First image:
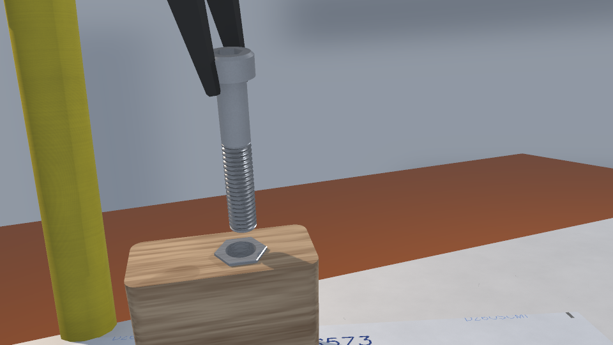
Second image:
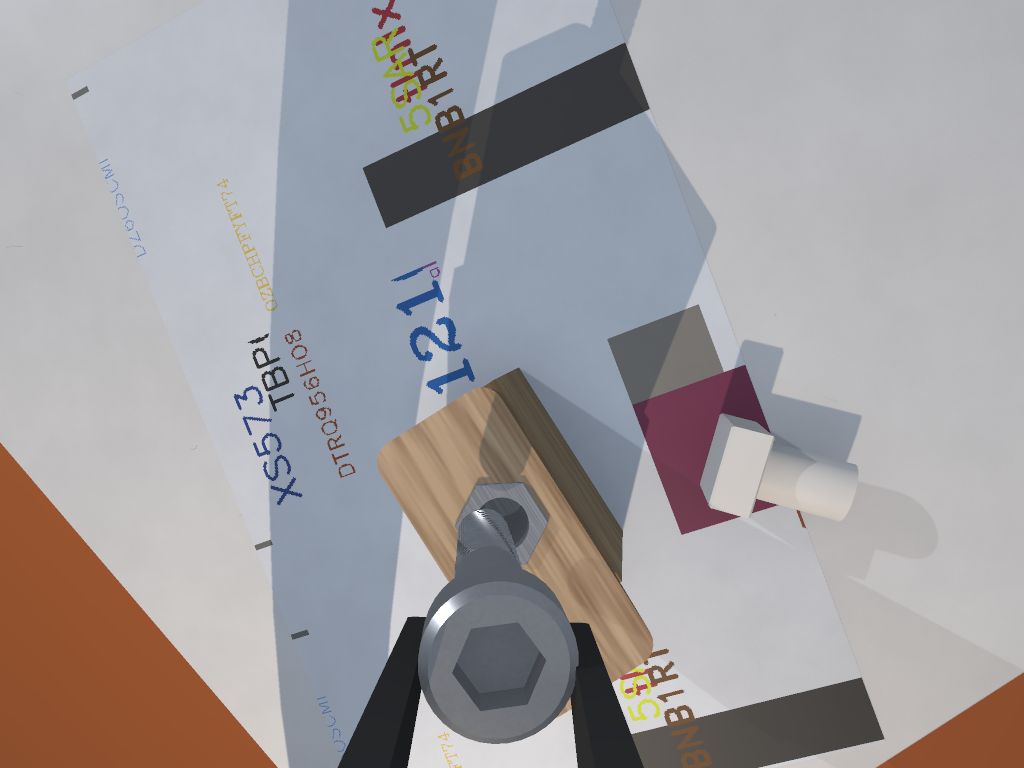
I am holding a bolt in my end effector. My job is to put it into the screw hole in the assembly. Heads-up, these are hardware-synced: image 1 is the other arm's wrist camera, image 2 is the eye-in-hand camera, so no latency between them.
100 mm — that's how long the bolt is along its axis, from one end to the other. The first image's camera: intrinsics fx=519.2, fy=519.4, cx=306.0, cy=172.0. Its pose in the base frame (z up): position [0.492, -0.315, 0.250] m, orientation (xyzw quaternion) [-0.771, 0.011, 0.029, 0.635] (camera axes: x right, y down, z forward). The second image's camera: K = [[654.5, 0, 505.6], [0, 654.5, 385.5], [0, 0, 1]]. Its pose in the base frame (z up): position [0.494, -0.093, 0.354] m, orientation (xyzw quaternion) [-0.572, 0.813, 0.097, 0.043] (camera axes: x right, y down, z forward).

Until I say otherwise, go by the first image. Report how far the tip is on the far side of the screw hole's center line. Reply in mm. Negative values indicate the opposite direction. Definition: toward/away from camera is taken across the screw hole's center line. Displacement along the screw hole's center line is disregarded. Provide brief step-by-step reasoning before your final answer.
Tip at (243, 225), screw hole at (240, 249)
Gap along the axis ≈ 12.3 mm
Pushed straight in, it lands at (244, 244)
Its miss has a component of 4.5 px to the far side
Scale that way ≈ 0.9 px/mm
Offset = 4.5 / 0.9 = 5.0 mm
So: 5.0

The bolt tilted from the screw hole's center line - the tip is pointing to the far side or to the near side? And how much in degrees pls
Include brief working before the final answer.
If it were straight, the bolt would be seen about 61° from end-on
It's seen about 58° from end-on
Its back end leans 61 - 58 = 3° to the near side, so its tip points to the far side
So: far side, 3°

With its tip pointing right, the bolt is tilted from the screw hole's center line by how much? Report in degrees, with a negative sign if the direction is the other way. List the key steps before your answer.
Tip at (243, 225)
50 mm back along its center line: (236, 145)
If it were straight, that would be at (237, 143)
The difference has a component of 1.2 px left
At about 1.9 px/mm, that's 1.2 / 1.9 = 0.6 mm
Its back end leans asin(0.6 / 50) = 1° that way, so its tip points right
So: 1

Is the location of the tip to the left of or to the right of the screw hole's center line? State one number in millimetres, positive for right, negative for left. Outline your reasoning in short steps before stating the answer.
Tip at (243, 225), screw hole at (240, 249)
Gap along the axis ≈ 12.3 mm
Pushed straight in, it lands at (244, 244)
Its miss has a component of 4.1 px right
Scale that way ≈ 1.75 px/mm
Offset = 4.1 / 1.75 = 2.3 mm
So: 2.3
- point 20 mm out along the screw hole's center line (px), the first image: (238, 218)
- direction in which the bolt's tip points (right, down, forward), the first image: [0.02, 0.89, 0.45]
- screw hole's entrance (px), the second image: (501, 524)
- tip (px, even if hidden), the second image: (483, 534)
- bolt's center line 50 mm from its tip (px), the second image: (488, 578)
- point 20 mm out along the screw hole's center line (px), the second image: (501, 538)
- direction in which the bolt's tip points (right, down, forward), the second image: [-0.06, 0.02, 1.00]
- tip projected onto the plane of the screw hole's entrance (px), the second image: (484, 525)

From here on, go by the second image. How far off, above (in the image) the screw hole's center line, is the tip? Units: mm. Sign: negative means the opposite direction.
-0.3

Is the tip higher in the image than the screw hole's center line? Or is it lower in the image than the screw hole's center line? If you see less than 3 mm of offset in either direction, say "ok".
ok
